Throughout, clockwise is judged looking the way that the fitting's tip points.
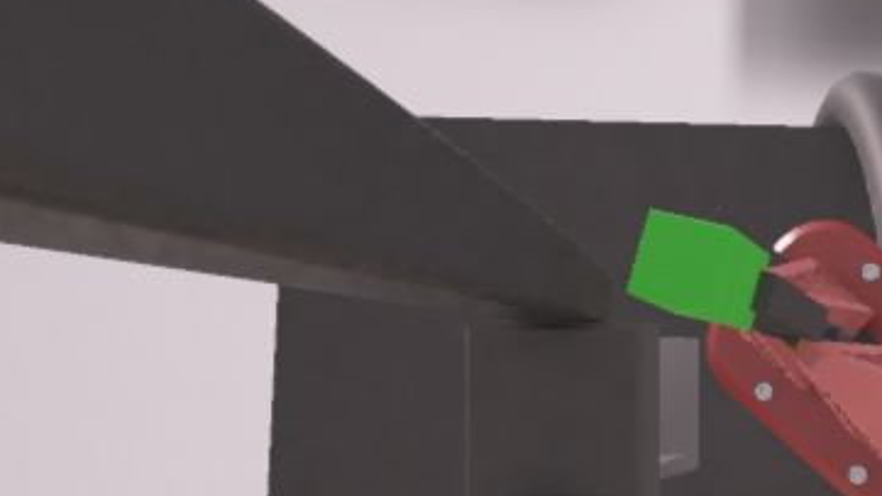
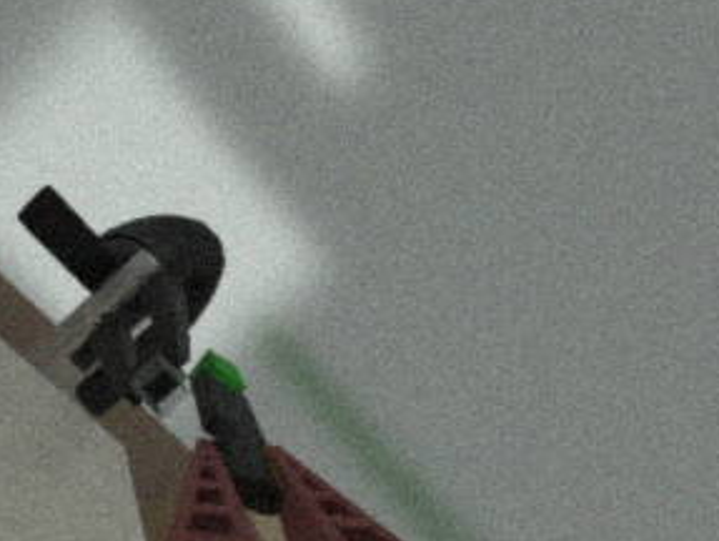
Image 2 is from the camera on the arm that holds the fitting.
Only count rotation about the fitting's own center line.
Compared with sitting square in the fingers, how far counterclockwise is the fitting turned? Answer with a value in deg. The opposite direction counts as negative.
-28
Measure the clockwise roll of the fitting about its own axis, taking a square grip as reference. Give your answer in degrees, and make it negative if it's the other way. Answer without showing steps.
28
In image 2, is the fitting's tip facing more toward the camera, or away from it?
away
